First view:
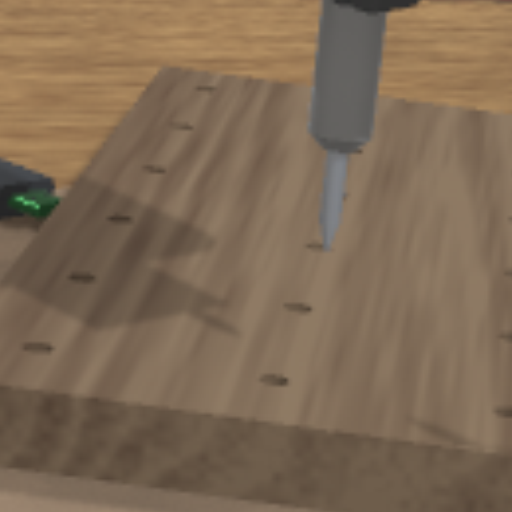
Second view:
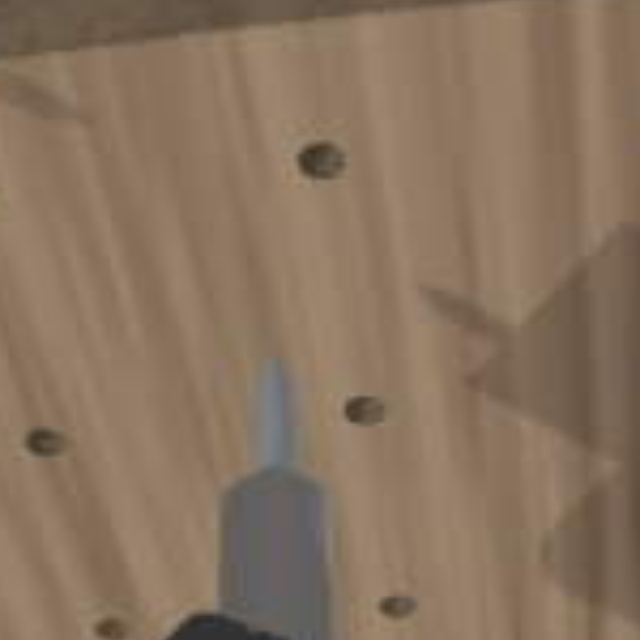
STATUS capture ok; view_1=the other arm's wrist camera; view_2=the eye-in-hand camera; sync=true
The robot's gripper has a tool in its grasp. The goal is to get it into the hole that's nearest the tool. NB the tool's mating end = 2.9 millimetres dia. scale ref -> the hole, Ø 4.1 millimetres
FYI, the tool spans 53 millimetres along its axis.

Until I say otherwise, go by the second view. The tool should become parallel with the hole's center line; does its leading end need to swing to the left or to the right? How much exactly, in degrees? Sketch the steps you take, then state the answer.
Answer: Leading end at [274, 351]
20 mm back along its center line: [275, 550]
If it were straight, that would be at [273, 545]
The difference has a component of 1.2 px to the right
At about 13.52 px/mm, that's 1.2 / 13.52 = 0.1 mm
Its rear end leans asin(0.1 / 20) = 0° that way
Answer: 0 deg

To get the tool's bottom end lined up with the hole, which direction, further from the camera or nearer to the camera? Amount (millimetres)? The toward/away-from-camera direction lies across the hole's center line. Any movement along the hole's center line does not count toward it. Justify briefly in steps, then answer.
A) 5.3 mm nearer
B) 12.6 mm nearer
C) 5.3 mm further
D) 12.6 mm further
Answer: The second view: leading end at [274, 351], hole at [321, 161]
The first view: leading end at [326, 251], hole at [273, 380]
Let g be the gap along the axis, d the offset away from the second view's camera, and s the offset to the right in the second view
s ≈ -4.0 mm
In the second view it looks 15.2 mm out along the axis: 0.65 g + 0.76 d + 0.01 s = 15.2
In the first view it looks 17.7 mm out along the axis: 0.94 g + 0.34 d + 0.07 s = 17.7
Solving: g = 17.2 mm, d = 5.3 mm
Answer: A

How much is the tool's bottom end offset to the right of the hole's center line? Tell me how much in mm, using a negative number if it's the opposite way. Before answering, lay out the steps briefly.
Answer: Leading end at [274, 351], hole at [321, 161]
Gap along the axis ≈ 17.2 mm
Pushed straight in, it lands at [275, 209]
Its miss has a component of 47.0 px to the left
Scale that way ≈ 11.71 px/mm
Offset = 47.0 / 11.71 = 4.0 mm
Answer: -4.0

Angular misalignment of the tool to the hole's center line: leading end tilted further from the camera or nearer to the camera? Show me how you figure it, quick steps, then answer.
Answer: Leading end at [274, 351]
20 mm back along its center line: [275, 550]
If it were straight, that would be at [273, 545]
The difference has a component of 5.0 px further from the camera
At about 8.44 px/mm, that's 5.0 / 8.44 = 0.6 mm
Its rear end leans asin(0.6 / 20) = 2° that way, so its leading end points nearer to the camera
Answer: Nearer

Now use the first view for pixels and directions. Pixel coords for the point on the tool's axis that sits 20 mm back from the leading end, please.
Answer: [343, 102]

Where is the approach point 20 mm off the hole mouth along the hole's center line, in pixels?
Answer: [289, 236]

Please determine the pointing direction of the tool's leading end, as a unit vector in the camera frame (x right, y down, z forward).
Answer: [-0.13, 0.93, 0.34]

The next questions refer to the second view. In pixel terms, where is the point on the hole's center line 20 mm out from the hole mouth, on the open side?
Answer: [325, 327]

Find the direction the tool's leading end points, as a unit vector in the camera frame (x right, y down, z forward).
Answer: [0.02, -0.81, 0.58]

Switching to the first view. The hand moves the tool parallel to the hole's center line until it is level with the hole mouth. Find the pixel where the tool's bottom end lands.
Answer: [312, 373]
